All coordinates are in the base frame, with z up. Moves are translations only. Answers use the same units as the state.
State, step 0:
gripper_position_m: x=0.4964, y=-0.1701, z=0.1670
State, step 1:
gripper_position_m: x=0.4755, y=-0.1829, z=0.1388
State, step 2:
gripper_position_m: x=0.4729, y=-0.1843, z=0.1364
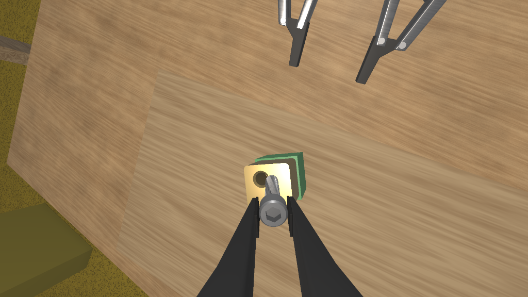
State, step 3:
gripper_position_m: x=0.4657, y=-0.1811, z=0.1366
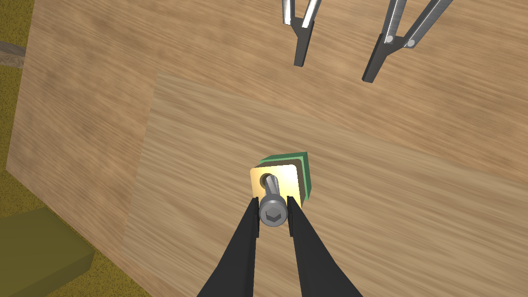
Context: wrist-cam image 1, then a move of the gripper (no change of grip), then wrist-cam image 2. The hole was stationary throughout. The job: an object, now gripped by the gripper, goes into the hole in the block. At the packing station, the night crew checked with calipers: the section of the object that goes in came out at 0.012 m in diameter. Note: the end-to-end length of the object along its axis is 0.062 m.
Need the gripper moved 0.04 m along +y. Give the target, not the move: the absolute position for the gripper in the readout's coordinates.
x=0.4657, y=-0.1411, z=0.1366
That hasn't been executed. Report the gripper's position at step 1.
x=0.4755, y=-0.1829, z=0.1388
